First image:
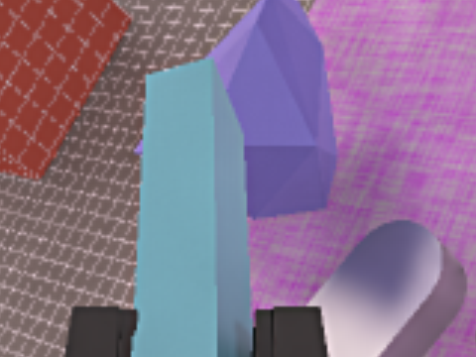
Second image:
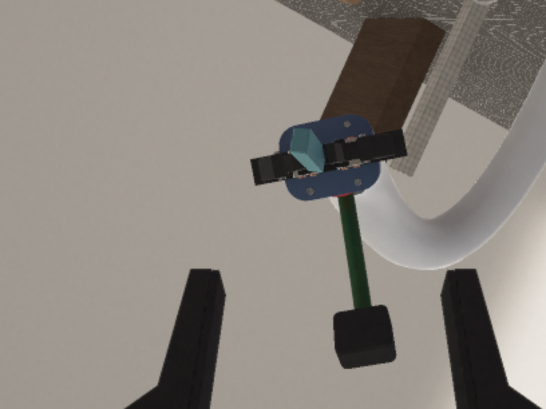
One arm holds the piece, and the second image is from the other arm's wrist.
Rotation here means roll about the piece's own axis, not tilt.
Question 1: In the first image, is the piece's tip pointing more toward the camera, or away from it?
away
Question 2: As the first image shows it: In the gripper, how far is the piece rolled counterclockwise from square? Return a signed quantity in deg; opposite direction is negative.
+19
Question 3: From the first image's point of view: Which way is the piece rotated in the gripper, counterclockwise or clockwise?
counterclockwise
